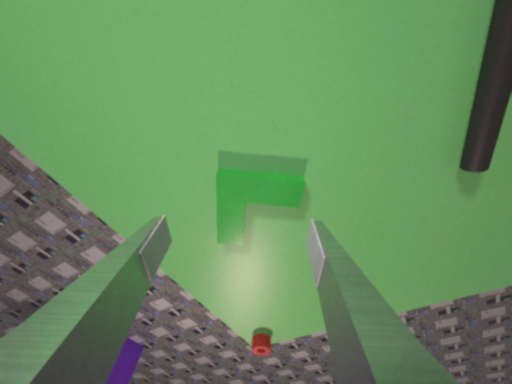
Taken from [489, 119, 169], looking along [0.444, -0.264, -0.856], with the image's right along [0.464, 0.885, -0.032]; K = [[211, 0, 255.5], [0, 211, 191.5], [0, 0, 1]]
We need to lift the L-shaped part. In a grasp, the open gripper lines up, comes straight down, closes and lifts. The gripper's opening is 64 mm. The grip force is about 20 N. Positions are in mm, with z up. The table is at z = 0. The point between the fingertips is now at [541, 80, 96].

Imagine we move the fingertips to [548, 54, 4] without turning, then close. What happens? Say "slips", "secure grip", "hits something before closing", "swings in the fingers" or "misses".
hits something before closing

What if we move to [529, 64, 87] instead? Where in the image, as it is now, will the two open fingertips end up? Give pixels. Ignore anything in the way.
[135, 211] and [266, 214]

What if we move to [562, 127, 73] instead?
[278, 197] and [398, 200]

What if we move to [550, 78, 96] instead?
[177, 242] and [311, 246]

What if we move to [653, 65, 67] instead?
[255, 304] and [333, 307]

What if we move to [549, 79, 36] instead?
[206, 182] and [295, 184]

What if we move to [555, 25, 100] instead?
[103, 286] and [221, 290]

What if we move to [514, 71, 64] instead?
[146, 161] and [264, 163]

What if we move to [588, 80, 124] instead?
[212, 344] and [358, 350]
